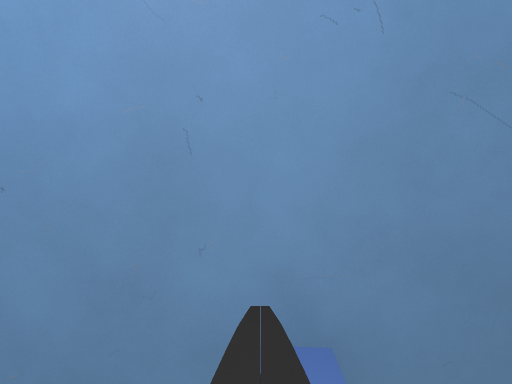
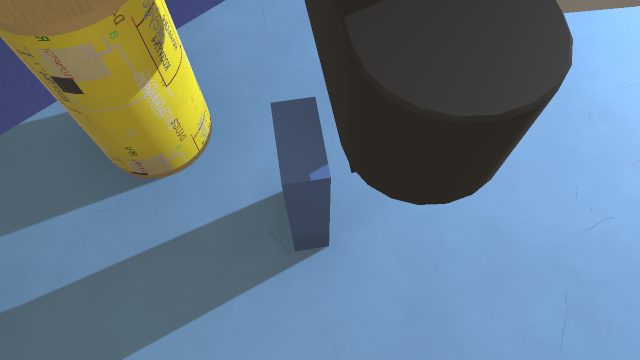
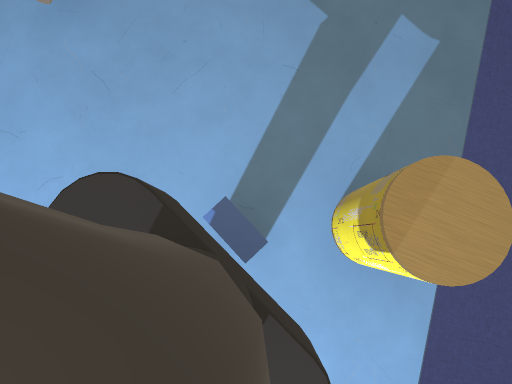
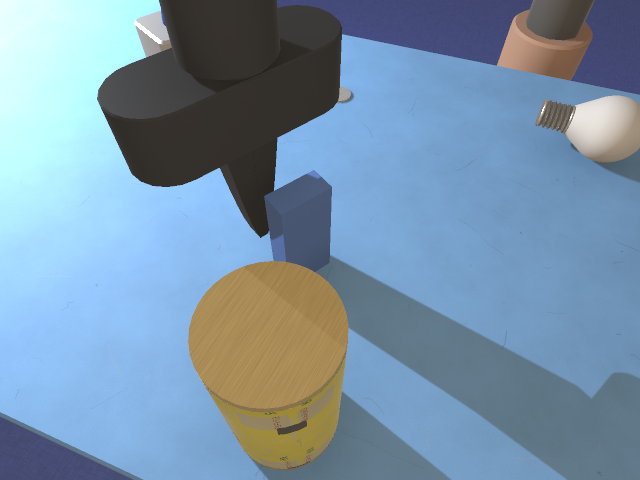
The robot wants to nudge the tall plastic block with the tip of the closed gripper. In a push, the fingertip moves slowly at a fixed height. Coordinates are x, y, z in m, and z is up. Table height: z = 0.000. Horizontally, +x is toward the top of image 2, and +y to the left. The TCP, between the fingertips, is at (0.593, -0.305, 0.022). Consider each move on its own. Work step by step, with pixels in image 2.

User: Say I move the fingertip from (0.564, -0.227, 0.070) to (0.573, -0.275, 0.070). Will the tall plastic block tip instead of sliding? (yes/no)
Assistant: Center of mass: (303, 184)
Path: (189, 174) to (303, 157)
The push is 0.070 m up, and the edge of the base is 0.010 m past the center of mass.
Tipping takes table friction over about 0.1, and most tables have more.
Answer: yes

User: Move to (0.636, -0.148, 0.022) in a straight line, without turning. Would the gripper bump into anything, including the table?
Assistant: Path of the gripper's tip: (362, 166) to (92, 103)
Height above the table: 0.022 m to 0.022 m
After 0.018 m, a finger hits the tall plastic block at (314, 96).
Answer: Yes.
